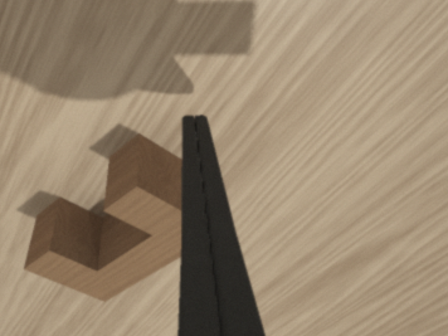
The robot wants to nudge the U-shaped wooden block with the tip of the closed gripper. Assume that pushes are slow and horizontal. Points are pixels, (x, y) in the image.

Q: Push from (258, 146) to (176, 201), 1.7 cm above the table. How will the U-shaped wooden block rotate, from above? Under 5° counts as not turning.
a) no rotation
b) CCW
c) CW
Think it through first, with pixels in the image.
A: In the image, it goes mostly left.
The center of mass is at (127, 226). Projected to the push's height, it's at (126, 235).
The push's line passes through the center of mass.
Pushing left, through the center of mass, slides it with almost no turn.
Answer: a
